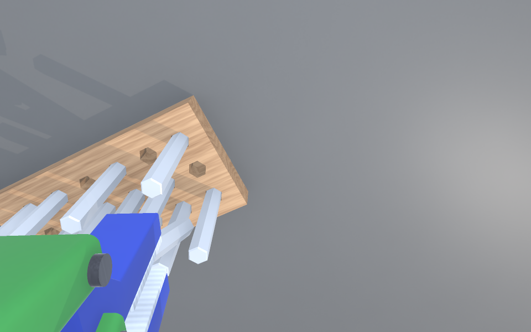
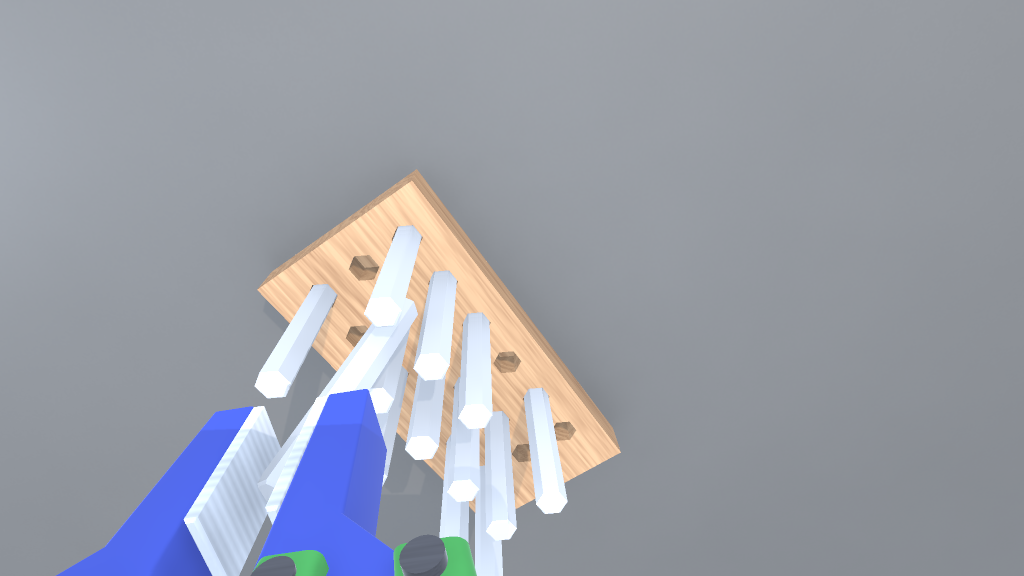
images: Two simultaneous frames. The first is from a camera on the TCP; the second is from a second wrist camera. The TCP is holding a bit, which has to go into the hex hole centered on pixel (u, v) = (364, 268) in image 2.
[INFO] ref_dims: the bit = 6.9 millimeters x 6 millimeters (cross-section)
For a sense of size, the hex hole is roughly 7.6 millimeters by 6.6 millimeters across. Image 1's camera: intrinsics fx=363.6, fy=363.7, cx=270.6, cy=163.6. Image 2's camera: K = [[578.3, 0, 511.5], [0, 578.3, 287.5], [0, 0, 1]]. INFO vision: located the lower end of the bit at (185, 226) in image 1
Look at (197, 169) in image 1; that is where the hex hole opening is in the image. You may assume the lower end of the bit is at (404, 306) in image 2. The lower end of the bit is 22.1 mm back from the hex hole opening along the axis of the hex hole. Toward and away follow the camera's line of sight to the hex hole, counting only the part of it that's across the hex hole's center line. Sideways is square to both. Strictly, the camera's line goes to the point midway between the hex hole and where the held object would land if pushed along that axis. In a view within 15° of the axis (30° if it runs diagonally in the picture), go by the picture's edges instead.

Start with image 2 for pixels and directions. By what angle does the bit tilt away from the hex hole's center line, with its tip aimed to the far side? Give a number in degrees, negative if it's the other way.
-18
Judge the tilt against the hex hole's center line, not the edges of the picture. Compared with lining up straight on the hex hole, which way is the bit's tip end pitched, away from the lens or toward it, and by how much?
Toward the lens, 18°
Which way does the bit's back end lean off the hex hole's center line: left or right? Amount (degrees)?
12° left
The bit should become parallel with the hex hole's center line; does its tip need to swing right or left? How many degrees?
12° left
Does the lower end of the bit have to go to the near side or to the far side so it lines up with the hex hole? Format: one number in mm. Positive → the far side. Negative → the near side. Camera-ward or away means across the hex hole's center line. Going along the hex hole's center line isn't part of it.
5
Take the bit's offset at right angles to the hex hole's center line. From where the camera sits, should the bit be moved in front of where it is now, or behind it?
behind
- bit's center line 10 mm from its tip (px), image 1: (174, 233)
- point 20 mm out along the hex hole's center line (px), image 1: (187, 193)
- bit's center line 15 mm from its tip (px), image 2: (372, 352)
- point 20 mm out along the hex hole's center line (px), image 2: (347, 304)
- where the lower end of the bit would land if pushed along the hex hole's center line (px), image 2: (414, 266)
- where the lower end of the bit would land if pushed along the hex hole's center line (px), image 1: (195, 196)
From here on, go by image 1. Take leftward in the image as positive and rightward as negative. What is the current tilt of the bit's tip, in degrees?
-15°
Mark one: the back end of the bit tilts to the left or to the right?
left
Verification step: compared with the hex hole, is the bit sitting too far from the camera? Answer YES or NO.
YES
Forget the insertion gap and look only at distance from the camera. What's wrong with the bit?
Too far from the camera.
